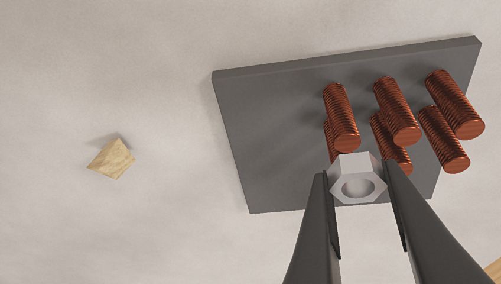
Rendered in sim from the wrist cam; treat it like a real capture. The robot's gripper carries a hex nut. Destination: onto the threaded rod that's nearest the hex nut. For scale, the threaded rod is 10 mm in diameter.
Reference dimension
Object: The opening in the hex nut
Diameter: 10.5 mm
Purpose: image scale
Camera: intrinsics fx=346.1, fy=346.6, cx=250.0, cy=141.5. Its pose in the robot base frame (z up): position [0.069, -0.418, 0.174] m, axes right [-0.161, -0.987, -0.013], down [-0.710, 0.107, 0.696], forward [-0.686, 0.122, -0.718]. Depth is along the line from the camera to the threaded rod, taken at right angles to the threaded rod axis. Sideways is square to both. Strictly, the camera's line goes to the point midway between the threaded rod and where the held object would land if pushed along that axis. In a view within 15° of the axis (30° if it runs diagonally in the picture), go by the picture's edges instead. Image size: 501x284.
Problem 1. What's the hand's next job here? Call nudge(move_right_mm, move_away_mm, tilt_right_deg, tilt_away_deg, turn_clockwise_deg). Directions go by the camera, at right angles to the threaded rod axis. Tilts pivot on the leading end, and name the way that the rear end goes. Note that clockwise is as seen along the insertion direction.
nudge(0.0, 0.0, 3, 0, 0)
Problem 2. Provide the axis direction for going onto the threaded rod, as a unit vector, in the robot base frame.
[0.00, 0.00, -1.00]
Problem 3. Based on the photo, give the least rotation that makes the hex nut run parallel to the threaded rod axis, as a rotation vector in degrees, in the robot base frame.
[3, 1, 0]
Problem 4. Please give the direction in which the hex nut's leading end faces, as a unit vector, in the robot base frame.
[0.01, -0.06, -1.00]
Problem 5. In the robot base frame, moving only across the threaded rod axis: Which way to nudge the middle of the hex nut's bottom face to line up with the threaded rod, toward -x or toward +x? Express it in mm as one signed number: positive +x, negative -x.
0.0
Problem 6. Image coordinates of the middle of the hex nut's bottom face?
(354, 168)
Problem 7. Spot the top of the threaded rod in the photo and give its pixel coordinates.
(347, 143)
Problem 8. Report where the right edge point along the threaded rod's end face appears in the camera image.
(361, 140)
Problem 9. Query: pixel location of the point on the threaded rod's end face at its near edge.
(345, 134)
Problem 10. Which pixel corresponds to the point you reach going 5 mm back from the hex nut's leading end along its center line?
(356, 180)
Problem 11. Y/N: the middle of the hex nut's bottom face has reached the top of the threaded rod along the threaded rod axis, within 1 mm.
no
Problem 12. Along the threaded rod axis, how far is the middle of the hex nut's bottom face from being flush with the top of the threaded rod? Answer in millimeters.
11.8 mm
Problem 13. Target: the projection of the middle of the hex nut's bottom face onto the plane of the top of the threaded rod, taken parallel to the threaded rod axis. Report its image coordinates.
(347, 143)
